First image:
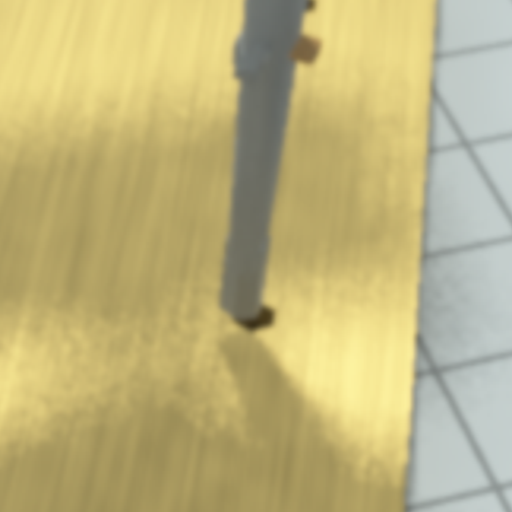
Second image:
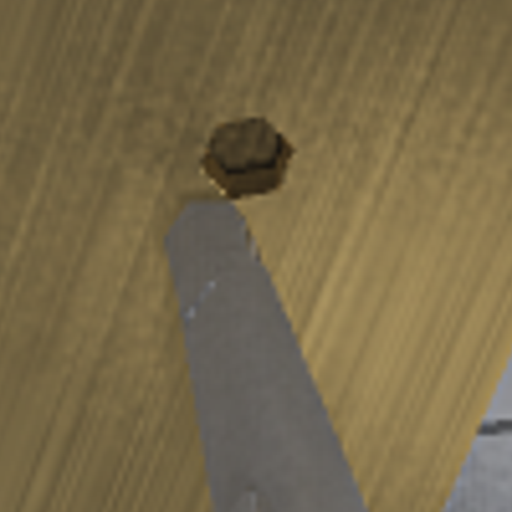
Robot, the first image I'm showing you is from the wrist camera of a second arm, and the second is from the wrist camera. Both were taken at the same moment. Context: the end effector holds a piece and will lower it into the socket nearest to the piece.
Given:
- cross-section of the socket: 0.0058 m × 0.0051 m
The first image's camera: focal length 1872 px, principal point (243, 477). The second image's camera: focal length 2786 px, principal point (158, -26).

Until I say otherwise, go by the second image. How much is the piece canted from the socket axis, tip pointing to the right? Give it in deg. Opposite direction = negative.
-4.8
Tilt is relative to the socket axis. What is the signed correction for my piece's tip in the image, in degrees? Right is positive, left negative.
4.8°
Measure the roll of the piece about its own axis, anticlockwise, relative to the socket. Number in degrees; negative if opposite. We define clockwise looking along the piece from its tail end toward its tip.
-13.9
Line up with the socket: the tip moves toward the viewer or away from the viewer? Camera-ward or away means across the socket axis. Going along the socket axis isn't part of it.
toward
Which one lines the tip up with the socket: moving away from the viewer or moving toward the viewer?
toward
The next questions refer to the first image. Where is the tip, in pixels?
(240, 306)
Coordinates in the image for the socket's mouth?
(254, 315)
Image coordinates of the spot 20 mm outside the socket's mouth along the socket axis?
(256, 193)
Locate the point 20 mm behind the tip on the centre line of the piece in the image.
(255, 177)
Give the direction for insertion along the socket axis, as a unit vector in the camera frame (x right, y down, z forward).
[-0.01, 0.66, 0.75]
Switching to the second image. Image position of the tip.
(208, 237)
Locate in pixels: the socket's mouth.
(247, 159)
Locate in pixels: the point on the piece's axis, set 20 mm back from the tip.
(253, 395)
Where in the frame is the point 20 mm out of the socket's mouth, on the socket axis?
(265, 306)
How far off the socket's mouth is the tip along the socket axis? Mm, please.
4.9 mm
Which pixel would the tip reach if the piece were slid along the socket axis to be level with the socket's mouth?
(205, 203)
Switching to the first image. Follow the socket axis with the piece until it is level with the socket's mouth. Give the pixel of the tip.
(240, 334)
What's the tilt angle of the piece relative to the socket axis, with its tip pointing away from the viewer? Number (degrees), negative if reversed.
-1.3
